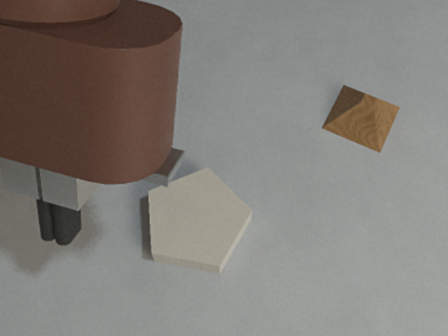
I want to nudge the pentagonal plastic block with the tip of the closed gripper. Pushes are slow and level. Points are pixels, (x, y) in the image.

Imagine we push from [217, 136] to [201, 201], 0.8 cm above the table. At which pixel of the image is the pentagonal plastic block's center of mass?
[196, 221]

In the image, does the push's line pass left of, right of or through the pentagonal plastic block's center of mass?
Through it

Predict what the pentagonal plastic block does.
It slides along with almost no turn.
